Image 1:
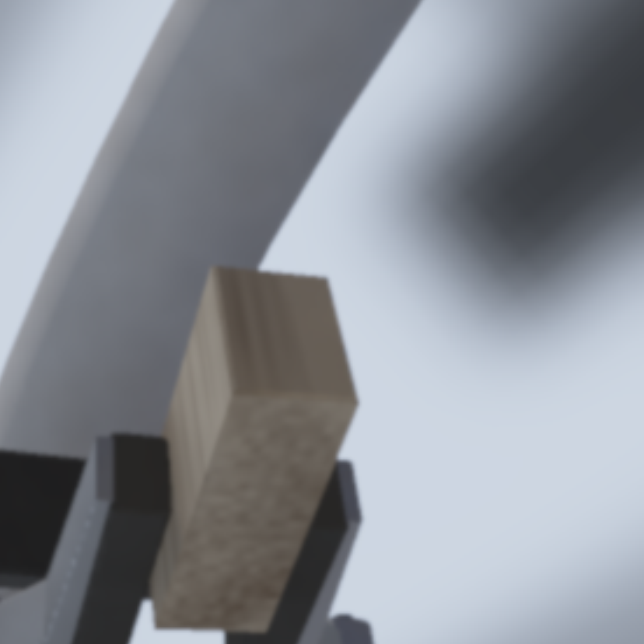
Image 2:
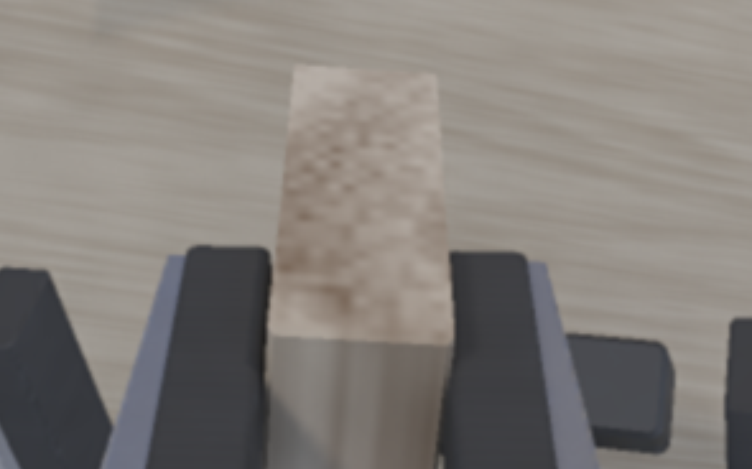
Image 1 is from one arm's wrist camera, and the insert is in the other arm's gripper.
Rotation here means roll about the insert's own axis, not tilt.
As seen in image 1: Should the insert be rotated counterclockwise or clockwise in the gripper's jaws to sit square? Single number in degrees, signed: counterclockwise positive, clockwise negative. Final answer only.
-3
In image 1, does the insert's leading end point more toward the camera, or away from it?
Toward
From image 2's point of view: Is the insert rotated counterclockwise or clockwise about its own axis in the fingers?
Clockwise
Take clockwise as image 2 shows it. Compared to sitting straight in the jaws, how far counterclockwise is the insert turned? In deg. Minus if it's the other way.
-3
